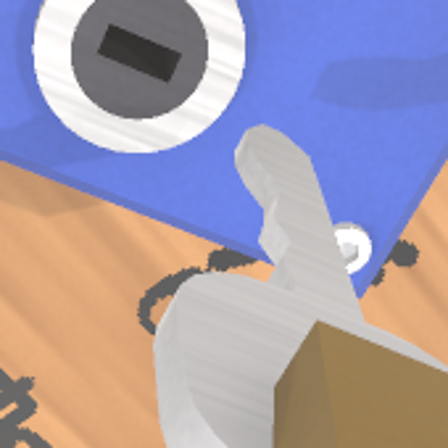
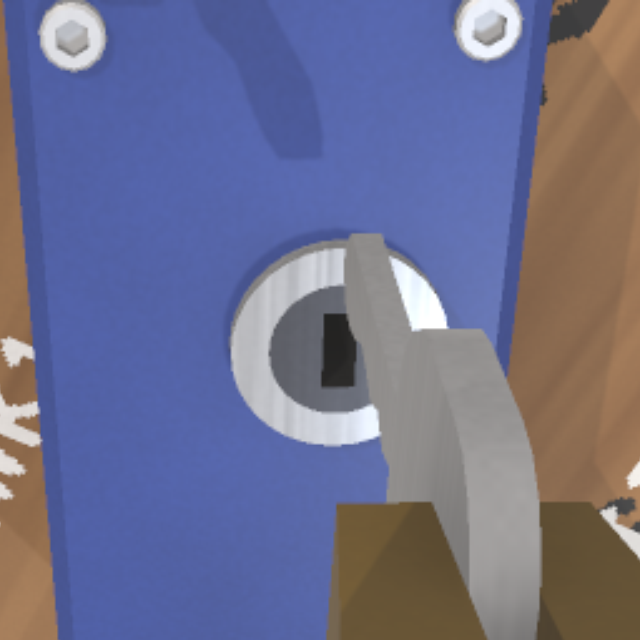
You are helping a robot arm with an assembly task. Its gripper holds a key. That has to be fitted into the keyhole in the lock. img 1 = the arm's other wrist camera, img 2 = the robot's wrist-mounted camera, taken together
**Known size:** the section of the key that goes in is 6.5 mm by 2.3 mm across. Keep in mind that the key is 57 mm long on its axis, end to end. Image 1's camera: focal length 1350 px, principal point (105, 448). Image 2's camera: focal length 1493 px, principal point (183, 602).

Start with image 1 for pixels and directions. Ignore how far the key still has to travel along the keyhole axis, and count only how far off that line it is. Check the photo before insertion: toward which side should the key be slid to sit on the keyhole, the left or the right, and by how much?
The left, 9.6 mm
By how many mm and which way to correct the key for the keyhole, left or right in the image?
9.6 mm left
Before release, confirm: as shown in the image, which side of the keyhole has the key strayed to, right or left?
Right
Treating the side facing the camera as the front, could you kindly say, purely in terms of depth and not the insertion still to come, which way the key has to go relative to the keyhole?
Toward the front
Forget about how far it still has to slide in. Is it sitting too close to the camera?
No
